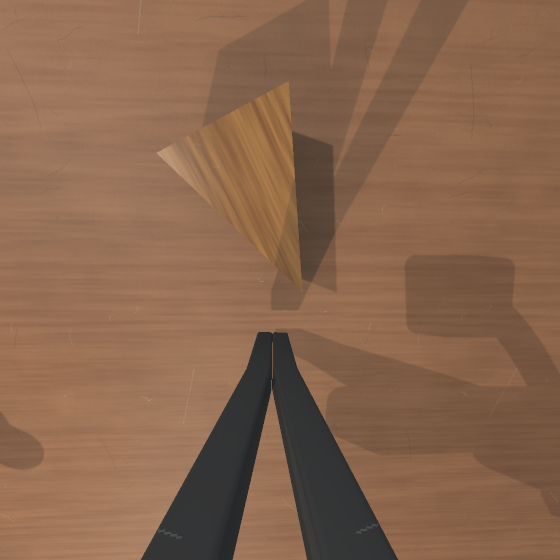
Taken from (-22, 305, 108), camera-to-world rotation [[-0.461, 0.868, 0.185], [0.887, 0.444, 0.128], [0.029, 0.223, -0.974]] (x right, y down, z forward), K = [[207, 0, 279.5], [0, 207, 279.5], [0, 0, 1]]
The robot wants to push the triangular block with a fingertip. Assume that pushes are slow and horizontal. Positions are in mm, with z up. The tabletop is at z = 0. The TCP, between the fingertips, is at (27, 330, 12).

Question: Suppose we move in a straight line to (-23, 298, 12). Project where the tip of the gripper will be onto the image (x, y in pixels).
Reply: (258, 222)

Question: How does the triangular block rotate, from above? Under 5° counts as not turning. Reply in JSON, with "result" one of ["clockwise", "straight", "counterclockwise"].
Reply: {"result": "counterclockwise"}
